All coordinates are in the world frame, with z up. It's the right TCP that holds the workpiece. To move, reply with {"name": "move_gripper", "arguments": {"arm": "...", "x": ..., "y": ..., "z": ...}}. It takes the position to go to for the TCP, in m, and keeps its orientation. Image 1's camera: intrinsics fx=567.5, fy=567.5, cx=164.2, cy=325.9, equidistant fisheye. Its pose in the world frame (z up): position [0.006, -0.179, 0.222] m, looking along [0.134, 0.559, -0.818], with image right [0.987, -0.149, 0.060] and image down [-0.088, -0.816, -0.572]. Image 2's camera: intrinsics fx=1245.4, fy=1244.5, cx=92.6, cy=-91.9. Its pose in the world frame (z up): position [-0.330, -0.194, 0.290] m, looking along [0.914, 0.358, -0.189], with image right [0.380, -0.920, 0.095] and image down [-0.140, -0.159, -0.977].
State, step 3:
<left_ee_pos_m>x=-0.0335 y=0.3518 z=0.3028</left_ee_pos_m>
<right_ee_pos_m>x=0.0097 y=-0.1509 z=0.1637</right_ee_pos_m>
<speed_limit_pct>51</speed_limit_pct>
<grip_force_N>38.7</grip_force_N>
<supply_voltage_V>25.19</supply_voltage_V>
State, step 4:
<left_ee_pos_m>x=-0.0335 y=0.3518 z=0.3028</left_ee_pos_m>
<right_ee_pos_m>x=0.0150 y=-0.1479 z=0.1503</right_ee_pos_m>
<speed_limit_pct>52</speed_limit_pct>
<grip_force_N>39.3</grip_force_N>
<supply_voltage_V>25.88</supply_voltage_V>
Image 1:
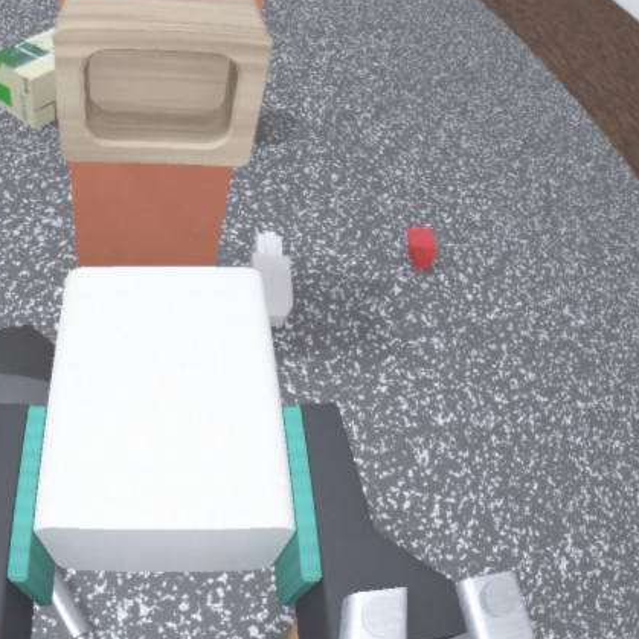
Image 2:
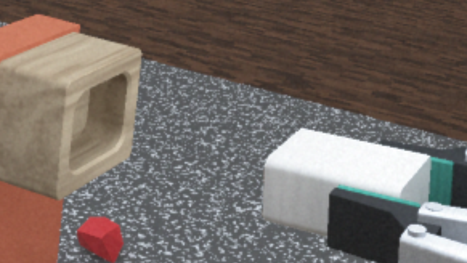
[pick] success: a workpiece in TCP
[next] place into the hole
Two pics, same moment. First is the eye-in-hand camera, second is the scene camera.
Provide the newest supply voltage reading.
25.88 V

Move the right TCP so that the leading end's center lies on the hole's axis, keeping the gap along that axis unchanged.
{"name": "move_gripper", "arguments": {"arm": "right", "x": 0.0151, "y": -0.1479, "z": 0.1495}}

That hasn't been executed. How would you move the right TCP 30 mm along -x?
{"name": "move_gripper", "arguments": {"arm": "right", "x": -0.0150, "y": -0.1479, "z": 0.1503}}
